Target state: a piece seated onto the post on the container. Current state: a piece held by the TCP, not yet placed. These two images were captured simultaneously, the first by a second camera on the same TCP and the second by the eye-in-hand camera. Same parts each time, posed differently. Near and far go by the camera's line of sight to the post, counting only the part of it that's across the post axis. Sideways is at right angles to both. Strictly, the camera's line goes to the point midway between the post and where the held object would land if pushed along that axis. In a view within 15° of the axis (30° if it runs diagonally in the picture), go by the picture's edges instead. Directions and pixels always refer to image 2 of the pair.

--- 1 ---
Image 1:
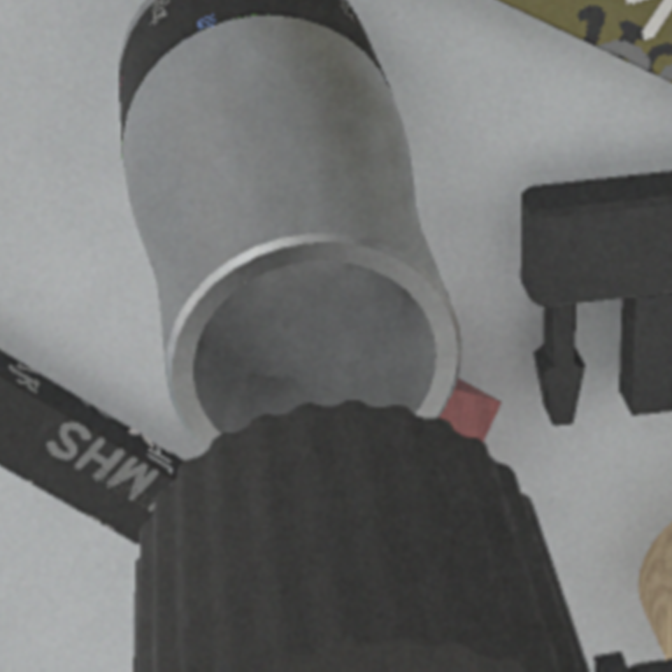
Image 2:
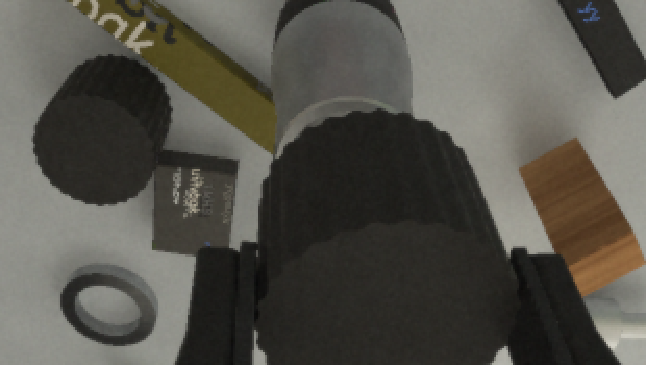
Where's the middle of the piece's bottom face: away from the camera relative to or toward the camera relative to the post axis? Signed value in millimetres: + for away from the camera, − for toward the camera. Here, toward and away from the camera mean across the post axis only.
-6
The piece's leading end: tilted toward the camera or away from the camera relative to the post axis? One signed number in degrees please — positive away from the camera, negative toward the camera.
-2
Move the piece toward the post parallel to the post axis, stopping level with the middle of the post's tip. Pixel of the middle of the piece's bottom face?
(361, 139)

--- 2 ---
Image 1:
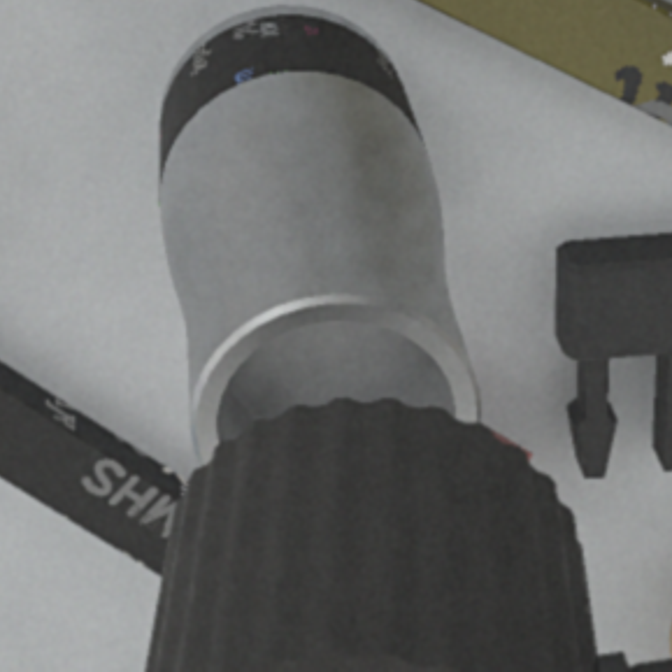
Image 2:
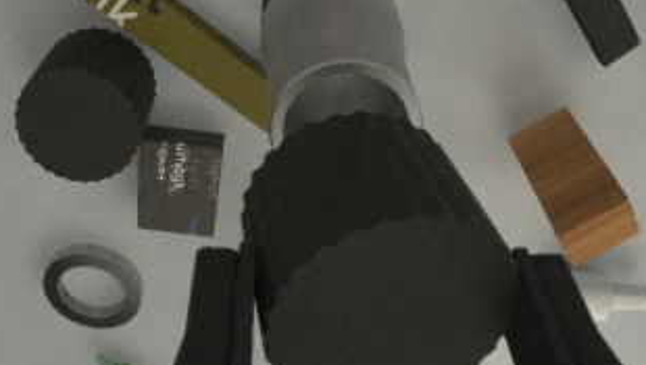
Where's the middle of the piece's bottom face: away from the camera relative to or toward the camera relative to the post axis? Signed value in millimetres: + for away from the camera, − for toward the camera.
1
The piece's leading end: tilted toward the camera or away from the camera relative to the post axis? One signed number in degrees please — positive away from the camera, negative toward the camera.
0
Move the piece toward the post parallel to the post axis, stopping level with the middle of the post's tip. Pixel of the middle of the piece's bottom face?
(340, 138)

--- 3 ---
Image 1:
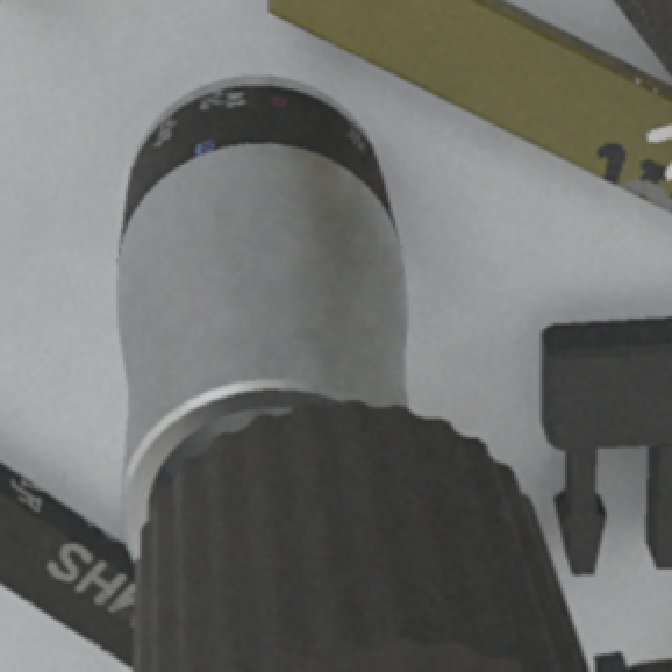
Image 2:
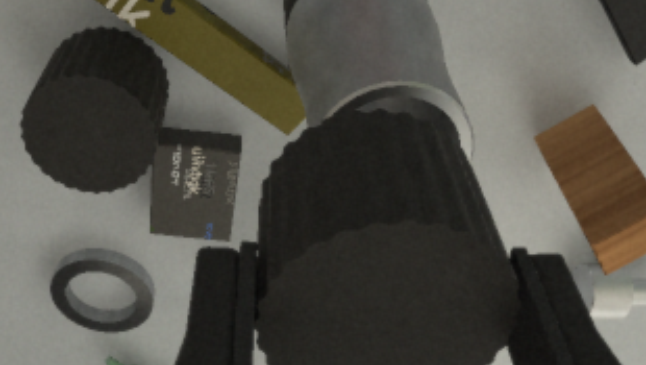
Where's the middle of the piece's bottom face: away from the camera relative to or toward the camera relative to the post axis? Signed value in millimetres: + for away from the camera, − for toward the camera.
0
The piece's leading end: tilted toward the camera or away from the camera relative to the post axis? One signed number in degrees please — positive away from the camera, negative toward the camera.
3
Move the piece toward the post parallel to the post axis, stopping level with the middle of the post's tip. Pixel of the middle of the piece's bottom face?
(360, 164)

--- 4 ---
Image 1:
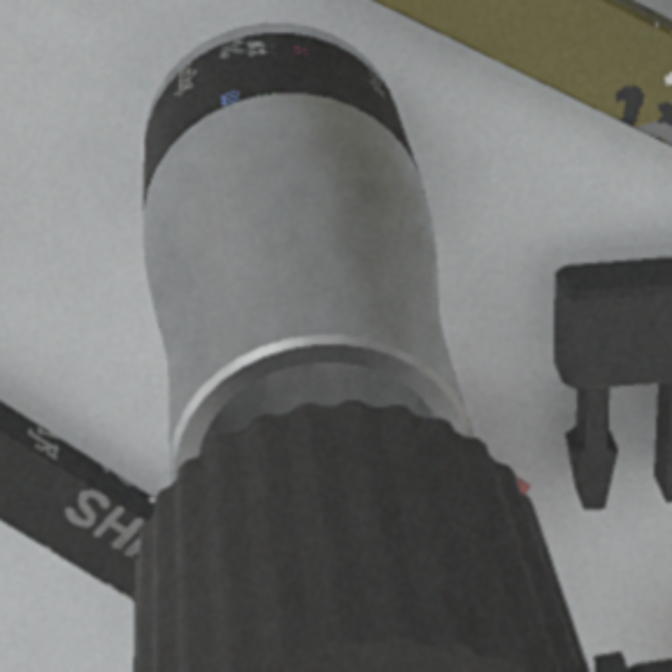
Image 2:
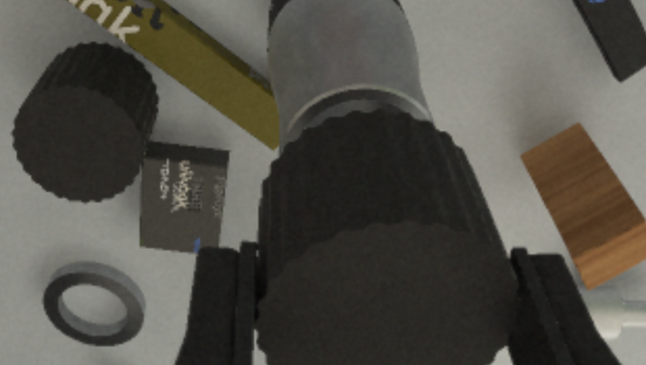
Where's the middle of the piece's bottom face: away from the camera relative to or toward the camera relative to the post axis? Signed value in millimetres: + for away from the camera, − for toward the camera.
0
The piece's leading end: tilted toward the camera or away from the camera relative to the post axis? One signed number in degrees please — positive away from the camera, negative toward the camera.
0
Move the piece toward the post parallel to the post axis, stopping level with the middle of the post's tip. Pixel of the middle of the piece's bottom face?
(360, 159)

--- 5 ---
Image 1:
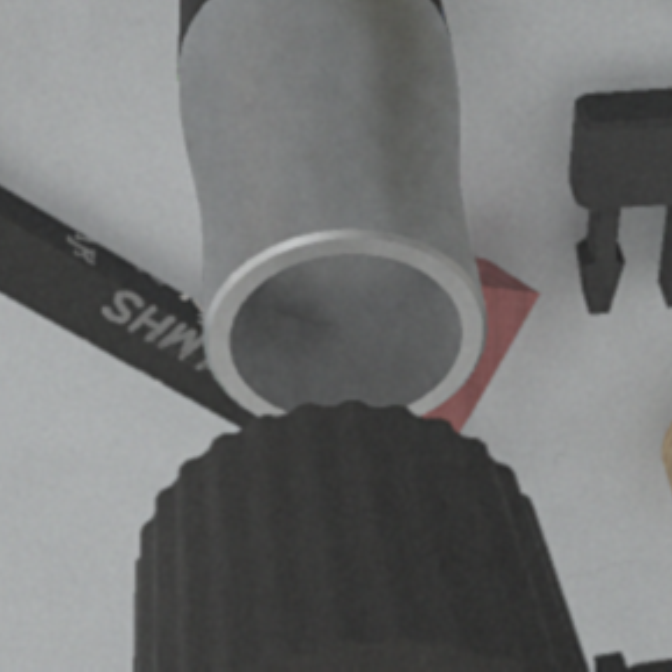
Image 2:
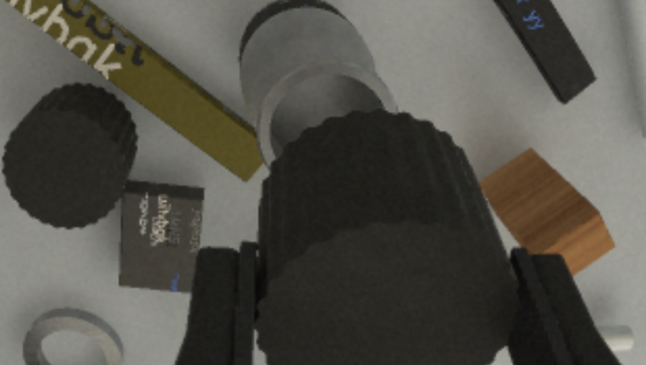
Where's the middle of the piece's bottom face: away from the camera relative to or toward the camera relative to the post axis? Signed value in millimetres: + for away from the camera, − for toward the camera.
4
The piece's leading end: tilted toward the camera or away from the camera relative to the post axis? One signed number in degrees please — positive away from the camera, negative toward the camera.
-9
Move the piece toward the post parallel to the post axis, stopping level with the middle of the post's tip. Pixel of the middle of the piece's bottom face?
(342, 143)

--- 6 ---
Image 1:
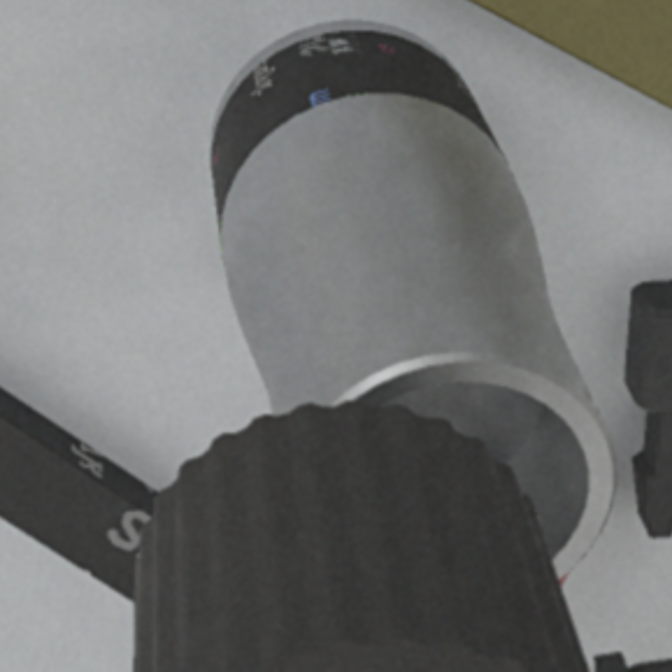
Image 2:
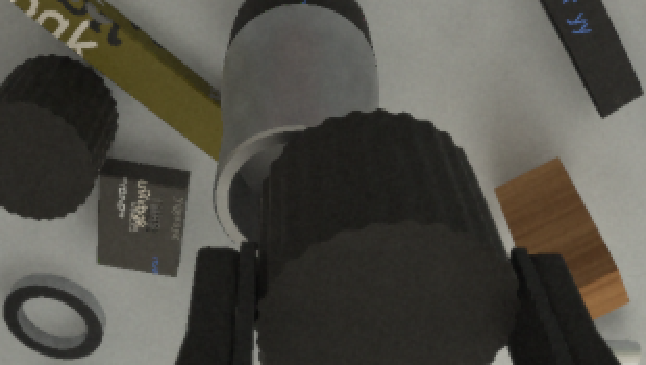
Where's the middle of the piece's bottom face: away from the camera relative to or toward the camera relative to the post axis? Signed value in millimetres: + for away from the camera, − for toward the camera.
-1
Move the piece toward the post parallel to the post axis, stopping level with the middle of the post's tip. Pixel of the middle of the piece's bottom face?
(367, 193)
